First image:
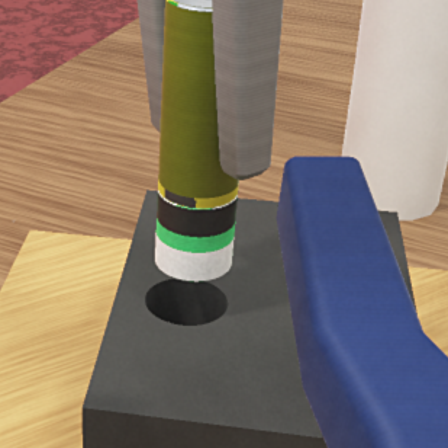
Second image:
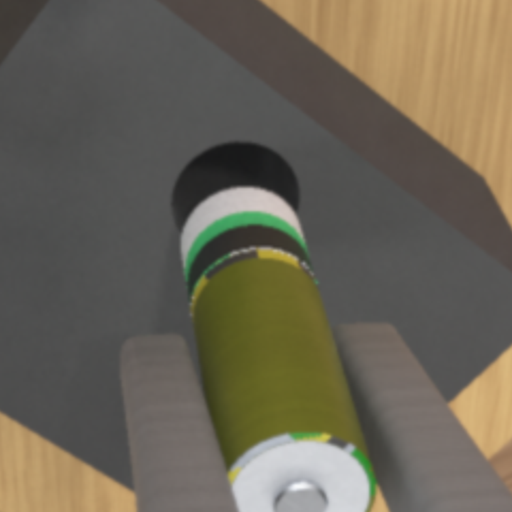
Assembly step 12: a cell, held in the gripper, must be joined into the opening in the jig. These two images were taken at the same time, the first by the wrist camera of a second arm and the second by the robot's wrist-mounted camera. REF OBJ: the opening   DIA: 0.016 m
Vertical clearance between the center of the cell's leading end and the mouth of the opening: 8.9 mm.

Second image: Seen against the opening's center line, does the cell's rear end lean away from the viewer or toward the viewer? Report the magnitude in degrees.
0.1° toward

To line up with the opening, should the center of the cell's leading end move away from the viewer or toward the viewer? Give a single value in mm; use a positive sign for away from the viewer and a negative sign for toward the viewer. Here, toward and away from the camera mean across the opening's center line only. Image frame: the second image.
-1
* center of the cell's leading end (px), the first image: (193, 261)
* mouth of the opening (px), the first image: (186, 300)
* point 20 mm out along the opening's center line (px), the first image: (192, 209)
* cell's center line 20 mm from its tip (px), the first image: (199, 165)
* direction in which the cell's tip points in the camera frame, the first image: [0.00, 0.85, 0.52]
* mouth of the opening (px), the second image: (235, 201)
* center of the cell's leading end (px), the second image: (240, 240)
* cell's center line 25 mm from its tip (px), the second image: (266, 352)
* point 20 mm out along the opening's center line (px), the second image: (254, 281)
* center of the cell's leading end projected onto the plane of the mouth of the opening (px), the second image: (232, 207)
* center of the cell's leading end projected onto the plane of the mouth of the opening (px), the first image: (190, 300)
